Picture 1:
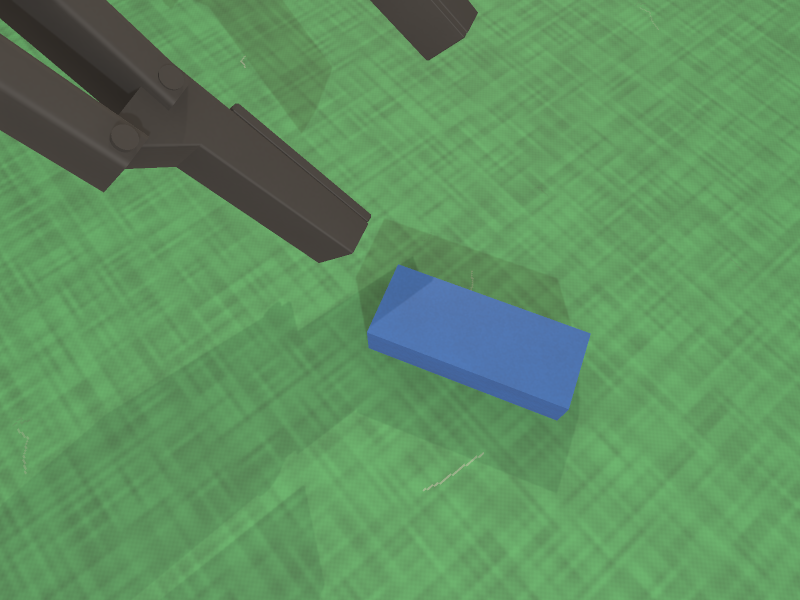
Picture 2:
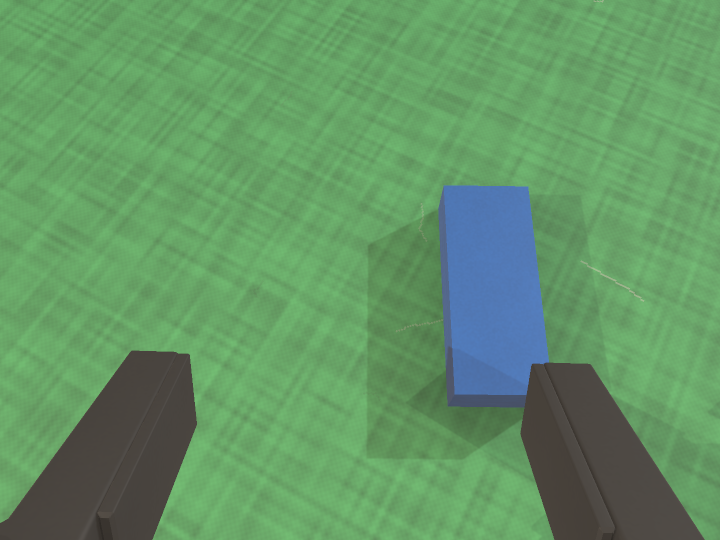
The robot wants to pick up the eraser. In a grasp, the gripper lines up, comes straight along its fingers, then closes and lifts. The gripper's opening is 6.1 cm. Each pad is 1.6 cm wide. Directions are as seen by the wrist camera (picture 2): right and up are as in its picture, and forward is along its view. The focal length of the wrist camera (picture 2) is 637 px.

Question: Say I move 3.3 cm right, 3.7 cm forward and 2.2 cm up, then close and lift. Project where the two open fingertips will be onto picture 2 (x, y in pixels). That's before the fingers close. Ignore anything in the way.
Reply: [368, 270] and [619, 277]

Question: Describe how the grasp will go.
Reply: It slips out as the fingers close.

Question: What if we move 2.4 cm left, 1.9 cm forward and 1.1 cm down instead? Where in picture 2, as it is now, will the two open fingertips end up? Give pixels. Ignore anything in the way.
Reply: [104, 422] and [388, 430]

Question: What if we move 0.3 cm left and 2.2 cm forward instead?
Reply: [207, 370] and [487, 378]

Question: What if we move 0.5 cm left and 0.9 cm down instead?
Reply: [165, 436] and [496, 446]

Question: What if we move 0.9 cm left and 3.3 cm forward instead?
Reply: [190, 363] and [448, 370]

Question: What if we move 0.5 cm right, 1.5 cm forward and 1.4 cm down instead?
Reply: [236, 442] and [529, 450]

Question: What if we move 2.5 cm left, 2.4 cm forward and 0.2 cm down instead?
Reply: [110, 377] and [385, 385]
